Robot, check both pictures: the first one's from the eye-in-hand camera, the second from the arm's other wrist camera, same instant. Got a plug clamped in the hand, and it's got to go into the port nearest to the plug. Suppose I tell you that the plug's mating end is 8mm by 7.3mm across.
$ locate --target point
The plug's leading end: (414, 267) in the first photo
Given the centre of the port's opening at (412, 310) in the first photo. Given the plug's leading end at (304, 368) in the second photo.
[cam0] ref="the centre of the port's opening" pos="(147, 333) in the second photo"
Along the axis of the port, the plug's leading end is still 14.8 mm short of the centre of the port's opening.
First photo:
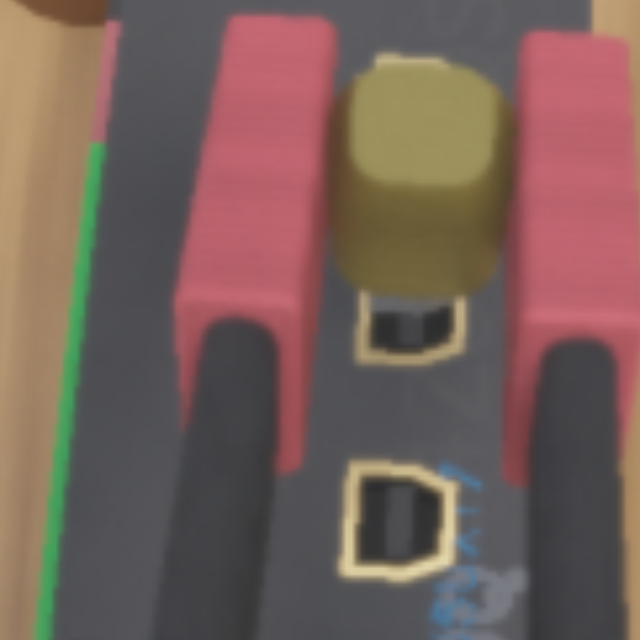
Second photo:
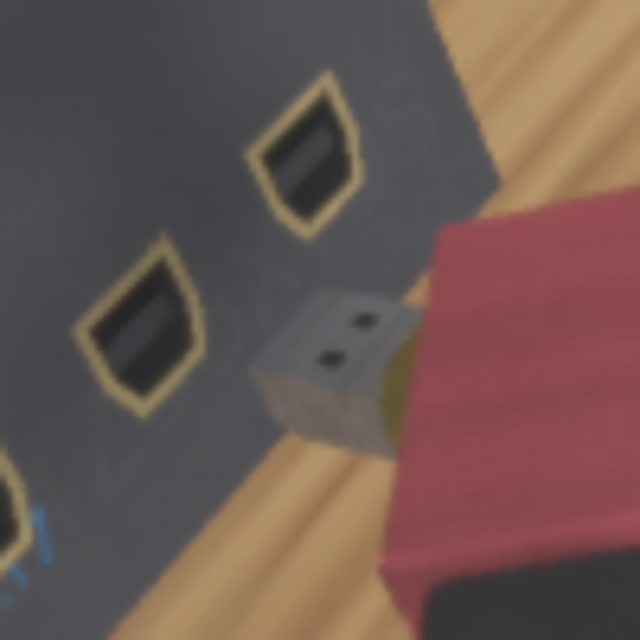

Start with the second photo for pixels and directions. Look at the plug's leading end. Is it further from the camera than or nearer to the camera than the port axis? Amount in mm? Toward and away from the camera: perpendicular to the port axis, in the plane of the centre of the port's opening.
further, 0.1 mm
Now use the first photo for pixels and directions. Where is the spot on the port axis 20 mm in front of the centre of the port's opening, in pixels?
(415, 251)
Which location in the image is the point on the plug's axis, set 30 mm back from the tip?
(421, 154)
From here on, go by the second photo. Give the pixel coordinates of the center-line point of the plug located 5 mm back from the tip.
(361, 381)
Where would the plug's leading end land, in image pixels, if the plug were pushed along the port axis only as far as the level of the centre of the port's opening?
(148, 332)
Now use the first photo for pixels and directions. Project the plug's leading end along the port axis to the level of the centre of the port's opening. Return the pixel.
(412, 308)
